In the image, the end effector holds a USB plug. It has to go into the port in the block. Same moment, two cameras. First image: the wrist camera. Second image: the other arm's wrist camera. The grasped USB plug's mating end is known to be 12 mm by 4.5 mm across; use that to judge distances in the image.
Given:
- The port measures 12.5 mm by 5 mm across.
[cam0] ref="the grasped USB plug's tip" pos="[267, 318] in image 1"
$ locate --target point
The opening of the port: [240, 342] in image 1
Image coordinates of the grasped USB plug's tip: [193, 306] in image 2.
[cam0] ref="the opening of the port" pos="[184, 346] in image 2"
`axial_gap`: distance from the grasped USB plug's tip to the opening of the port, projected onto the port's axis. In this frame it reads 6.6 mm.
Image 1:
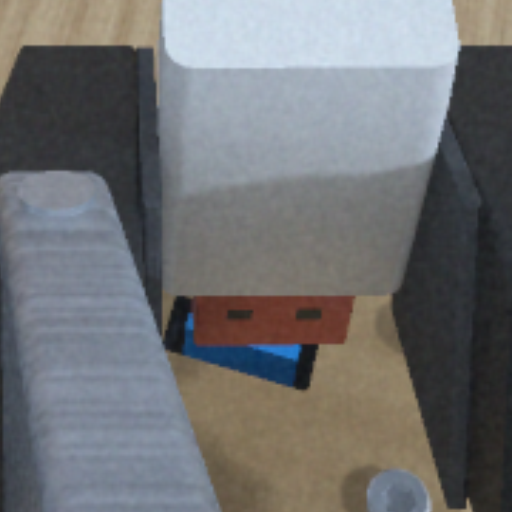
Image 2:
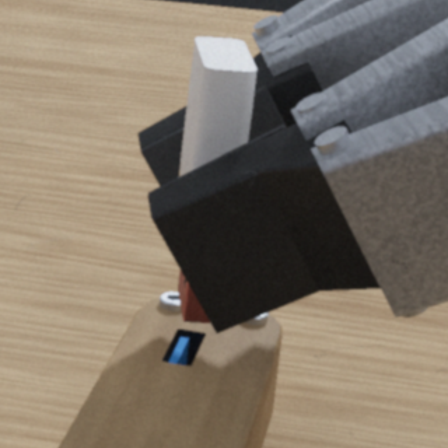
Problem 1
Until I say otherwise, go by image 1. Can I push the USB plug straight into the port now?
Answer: Not yet. Turn the USB plug 17 degrees clockwise, as seen from its upper end. Move the USB plug 1.9 mm left and 0.8 mm away from the camera. Then push it straight in.
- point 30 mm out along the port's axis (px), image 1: [262, 148]
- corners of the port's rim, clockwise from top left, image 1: [176, 293], [320, 335], [308, 392], [160, 348]
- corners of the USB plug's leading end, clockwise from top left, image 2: [177, 289], [203, 291], [210, 324], [183, 322]
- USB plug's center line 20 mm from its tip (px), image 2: [207, 194]
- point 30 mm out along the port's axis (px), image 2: [199, 177]
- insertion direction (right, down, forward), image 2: [-0.05, 0.92, 0.40]
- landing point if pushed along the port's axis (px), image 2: [190, 342]
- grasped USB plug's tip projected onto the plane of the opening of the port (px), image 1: [262, 355]
